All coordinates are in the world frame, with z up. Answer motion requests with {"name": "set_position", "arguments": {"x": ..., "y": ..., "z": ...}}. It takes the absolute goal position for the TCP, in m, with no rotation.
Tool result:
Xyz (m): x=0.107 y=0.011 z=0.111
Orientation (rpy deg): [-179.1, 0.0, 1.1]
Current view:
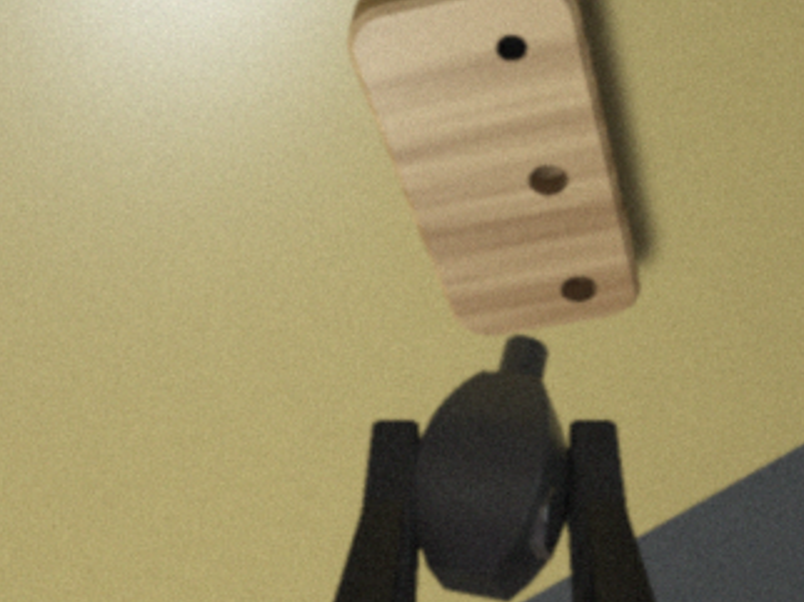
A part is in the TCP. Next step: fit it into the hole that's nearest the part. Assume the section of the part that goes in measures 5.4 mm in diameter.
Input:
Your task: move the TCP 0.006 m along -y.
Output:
{"name": "set_position", "arguments": {"x": 0.107, "y": 0.005, "z": 0.111}}

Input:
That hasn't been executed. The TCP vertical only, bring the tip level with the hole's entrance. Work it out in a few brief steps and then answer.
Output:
Now at x=0.107 y=0.011 z=0.111
Move by x=0.000 y=0.000 z=-0.065
x: 0.107 + 0.000 = 0.107
y: 0.011 + 0.000 = 0.011
z: 0.111 - 0.065 = 0.046
Final answer: {"name": "set_position", "arguments": {"x": 0.107, "y": 0.011, "z": 0.046}}
